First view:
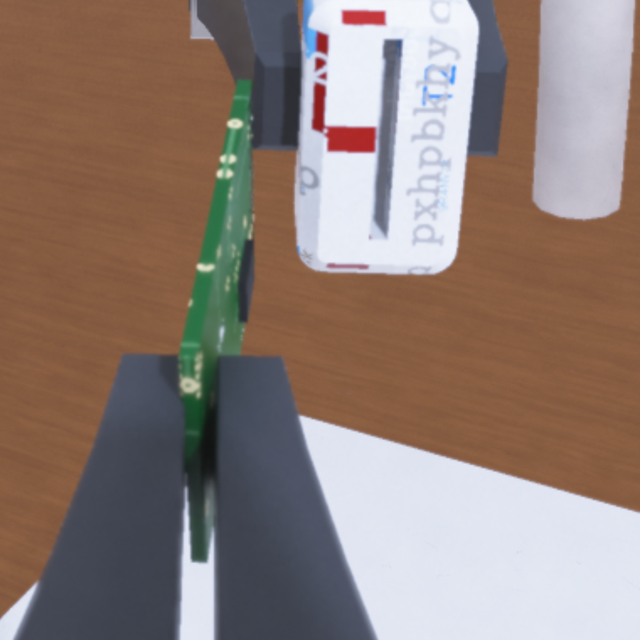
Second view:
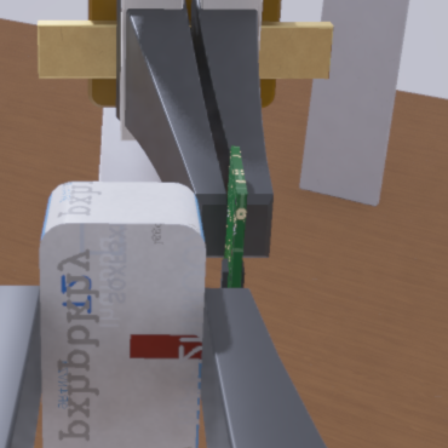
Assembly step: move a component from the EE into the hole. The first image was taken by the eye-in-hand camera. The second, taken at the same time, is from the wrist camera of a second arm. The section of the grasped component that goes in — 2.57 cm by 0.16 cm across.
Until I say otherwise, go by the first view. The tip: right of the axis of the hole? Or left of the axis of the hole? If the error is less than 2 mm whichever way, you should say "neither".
Left
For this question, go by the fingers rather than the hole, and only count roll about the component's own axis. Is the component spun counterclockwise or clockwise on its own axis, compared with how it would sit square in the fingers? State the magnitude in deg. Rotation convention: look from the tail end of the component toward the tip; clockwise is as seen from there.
Counterclockwise, 3 degrees
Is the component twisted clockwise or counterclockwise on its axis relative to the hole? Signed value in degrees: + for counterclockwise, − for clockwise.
2
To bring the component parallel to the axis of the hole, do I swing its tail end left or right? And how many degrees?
Right, 7 degrees
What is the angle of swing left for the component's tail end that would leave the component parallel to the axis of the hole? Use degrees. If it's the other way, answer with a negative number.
-7
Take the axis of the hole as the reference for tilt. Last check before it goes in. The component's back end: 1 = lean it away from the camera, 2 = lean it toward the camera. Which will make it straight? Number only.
2
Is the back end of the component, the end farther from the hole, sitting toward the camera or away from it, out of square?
Away from it
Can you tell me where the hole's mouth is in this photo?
[385, 142]
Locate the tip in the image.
[246, 173]
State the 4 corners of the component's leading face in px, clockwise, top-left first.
[237, 78], [251, 79], [254, 260], [242, 260]
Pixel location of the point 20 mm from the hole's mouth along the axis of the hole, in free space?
[402, 210]
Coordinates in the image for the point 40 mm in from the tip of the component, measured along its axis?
[204, 410]
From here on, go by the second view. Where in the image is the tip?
[236, 277]
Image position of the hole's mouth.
[123, 288]
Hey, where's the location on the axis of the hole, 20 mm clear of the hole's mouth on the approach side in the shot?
[123, 229]
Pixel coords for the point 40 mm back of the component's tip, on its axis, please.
[231, 218]
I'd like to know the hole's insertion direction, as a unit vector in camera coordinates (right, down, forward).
[0.00, 0.30, -0.95]
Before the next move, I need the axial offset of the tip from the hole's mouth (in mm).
7 mm
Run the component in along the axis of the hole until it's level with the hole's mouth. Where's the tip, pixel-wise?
[241, 300]
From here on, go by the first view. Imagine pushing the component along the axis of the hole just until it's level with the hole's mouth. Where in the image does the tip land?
[246, 151]
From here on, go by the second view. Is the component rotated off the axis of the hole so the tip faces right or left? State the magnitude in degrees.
Left, 4 degrees
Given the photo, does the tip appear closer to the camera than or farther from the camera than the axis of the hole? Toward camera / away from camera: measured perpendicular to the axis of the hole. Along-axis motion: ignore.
Farther
